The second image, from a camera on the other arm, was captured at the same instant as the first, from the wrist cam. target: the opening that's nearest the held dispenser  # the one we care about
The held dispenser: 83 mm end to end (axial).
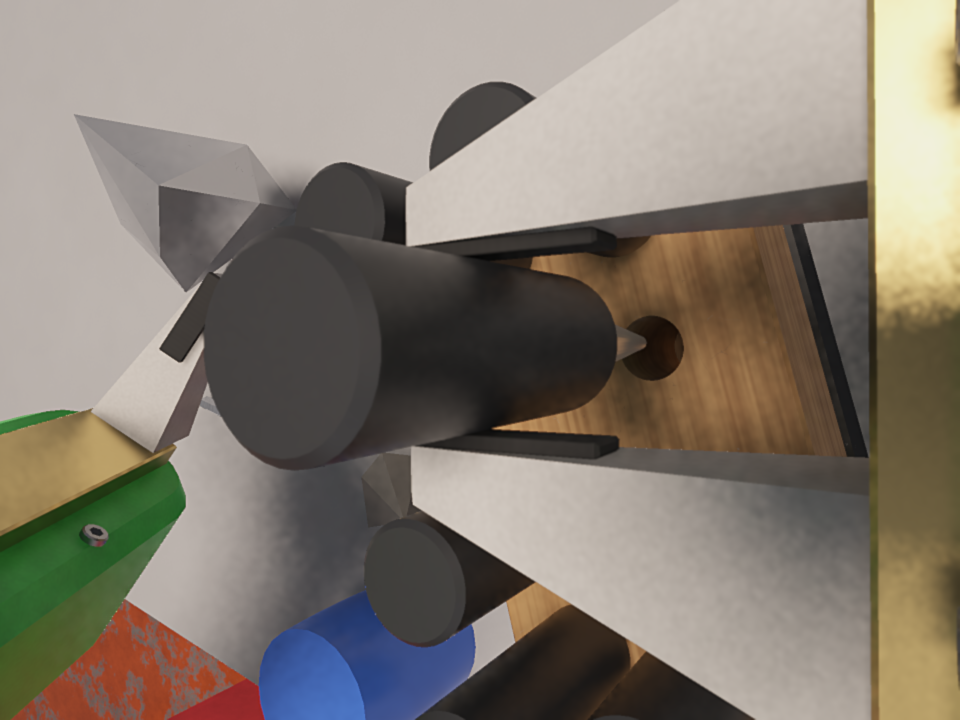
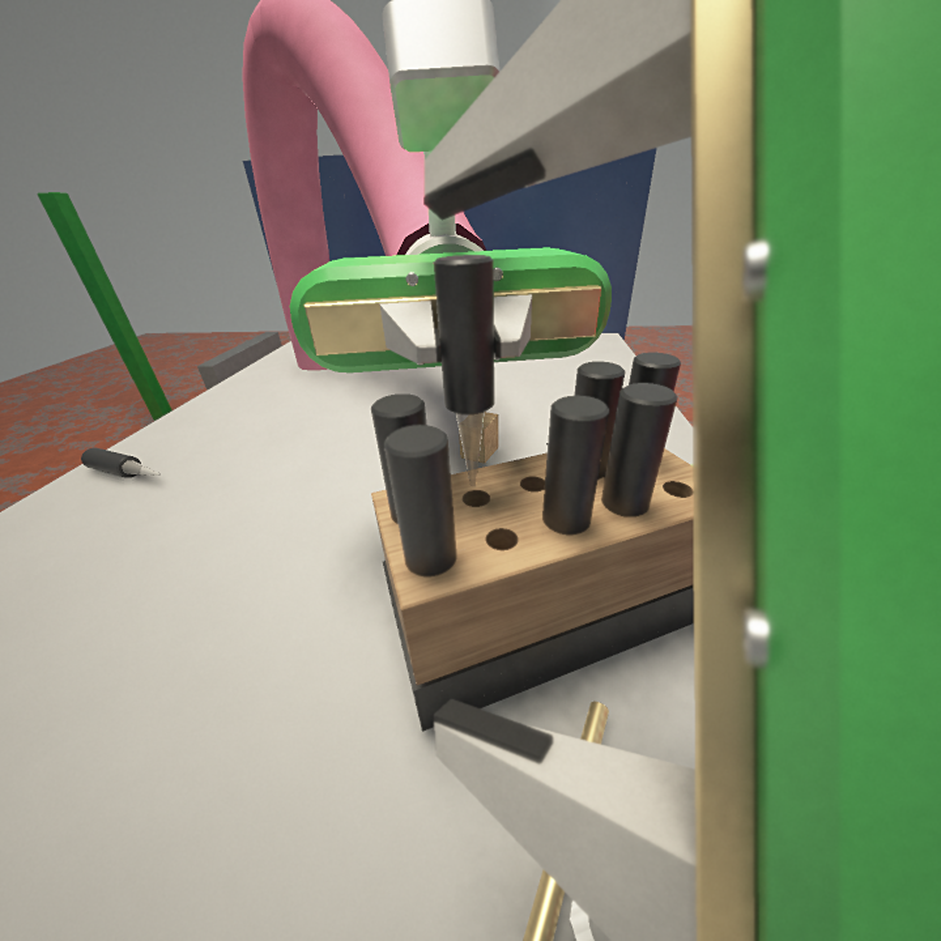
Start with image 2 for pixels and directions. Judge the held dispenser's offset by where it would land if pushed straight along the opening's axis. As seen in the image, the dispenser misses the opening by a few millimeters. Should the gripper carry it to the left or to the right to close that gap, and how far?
To the right, 1.1 mm

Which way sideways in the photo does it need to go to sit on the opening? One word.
right

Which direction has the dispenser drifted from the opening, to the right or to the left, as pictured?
It has drifted to the left.
